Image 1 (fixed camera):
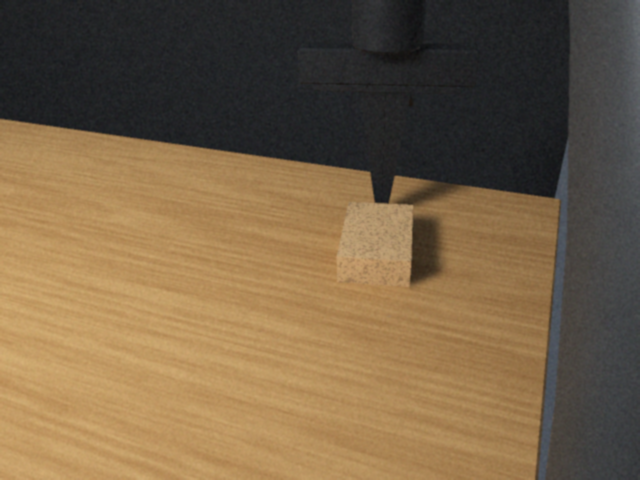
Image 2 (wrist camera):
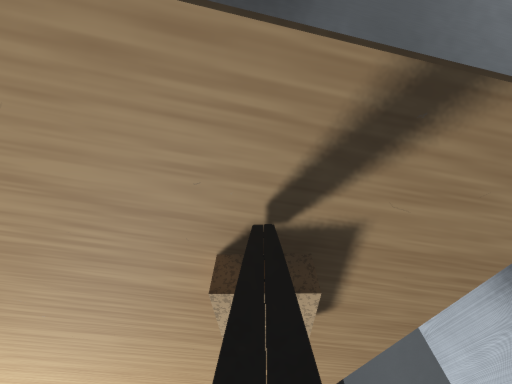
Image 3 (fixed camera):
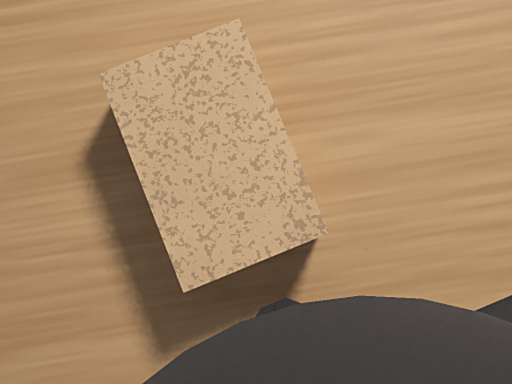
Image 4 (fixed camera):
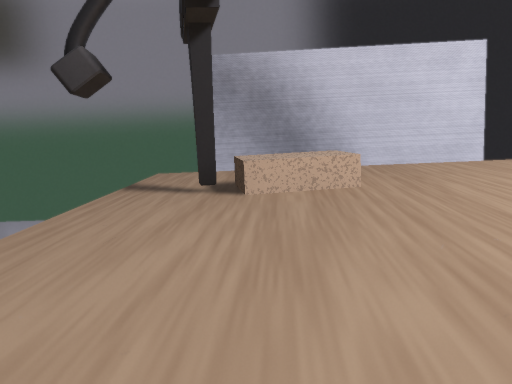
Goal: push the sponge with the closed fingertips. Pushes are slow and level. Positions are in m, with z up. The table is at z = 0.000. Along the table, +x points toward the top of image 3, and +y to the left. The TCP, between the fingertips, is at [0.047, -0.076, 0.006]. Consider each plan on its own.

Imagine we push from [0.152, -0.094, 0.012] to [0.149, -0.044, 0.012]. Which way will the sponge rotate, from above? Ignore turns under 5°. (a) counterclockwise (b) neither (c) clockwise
a

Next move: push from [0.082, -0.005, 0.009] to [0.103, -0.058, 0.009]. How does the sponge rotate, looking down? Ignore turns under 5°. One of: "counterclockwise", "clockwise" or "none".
counterclockwise

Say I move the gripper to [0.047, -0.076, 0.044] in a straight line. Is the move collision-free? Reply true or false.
true

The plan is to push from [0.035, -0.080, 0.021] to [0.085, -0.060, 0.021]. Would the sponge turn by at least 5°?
No.

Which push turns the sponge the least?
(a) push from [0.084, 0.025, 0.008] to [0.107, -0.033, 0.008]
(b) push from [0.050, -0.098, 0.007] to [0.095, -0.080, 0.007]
(a)

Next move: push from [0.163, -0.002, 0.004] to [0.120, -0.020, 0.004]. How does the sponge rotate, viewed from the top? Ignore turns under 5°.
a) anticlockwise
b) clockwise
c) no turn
a

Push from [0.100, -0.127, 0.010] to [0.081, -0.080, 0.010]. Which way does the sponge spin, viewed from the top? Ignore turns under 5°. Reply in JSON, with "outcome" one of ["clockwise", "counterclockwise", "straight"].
{"outcome": "clockwise"}

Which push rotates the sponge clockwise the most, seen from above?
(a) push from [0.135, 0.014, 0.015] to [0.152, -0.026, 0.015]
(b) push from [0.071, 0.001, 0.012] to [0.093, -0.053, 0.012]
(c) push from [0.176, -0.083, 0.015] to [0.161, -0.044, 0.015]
(a)

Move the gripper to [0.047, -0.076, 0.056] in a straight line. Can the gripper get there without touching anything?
Yes.

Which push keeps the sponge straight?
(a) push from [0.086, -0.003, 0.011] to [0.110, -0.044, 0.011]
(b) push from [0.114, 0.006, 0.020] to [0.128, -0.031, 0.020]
(a)
